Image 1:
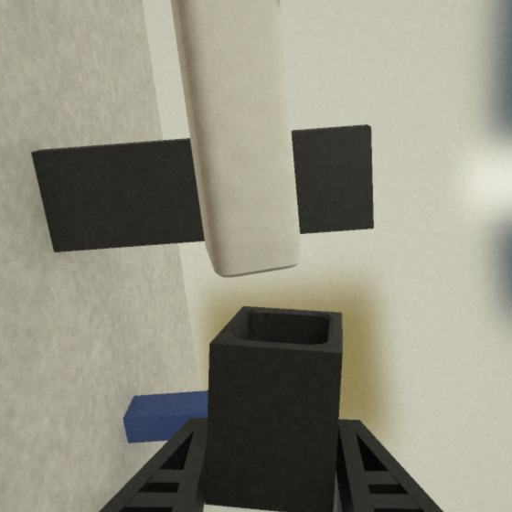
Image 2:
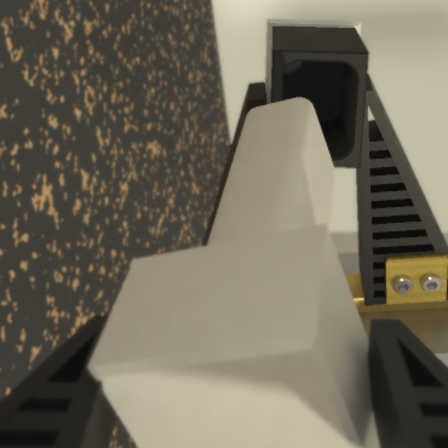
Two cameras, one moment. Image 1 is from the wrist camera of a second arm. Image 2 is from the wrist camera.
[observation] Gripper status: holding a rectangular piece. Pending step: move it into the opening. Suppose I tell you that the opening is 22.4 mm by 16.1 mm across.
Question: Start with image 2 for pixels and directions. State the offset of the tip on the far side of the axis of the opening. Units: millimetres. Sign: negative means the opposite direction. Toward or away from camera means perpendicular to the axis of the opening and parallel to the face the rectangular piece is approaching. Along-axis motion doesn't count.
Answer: 2

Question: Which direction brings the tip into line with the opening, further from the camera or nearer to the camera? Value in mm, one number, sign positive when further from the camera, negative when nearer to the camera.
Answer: -2

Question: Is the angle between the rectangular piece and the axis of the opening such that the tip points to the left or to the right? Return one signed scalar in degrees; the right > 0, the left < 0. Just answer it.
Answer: 8

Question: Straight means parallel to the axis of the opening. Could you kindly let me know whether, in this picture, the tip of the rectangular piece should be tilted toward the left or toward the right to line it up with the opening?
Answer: The tip should be tilted toward the left.

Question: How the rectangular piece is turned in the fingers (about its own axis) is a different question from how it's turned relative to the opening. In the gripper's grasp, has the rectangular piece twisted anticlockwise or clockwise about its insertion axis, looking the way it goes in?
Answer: Anticlockwise

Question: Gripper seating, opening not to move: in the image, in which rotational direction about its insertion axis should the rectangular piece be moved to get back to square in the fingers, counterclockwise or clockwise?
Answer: Clockwise

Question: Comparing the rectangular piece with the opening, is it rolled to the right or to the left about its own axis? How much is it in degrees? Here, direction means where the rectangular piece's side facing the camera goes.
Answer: 19° left

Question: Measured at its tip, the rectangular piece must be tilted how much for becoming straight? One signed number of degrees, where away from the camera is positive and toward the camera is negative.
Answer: +10°

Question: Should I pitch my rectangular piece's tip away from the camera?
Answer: Yes.
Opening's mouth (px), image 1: (284, 324)
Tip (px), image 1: (251, 256)
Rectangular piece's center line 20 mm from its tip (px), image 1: (237, 138)
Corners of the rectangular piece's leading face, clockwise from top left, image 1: (208, 247), (275, 237), (301, 266), (221, 279)
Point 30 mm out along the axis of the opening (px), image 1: (292, 156)
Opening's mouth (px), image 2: (317, 111)
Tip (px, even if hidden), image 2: (291, 143)
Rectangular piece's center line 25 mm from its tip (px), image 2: (277, 217)
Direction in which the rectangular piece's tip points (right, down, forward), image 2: [0.13, -0.50, 0.85]
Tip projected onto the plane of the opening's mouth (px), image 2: (290, 123)
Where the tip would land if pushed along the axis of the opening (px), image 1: (248, 326)
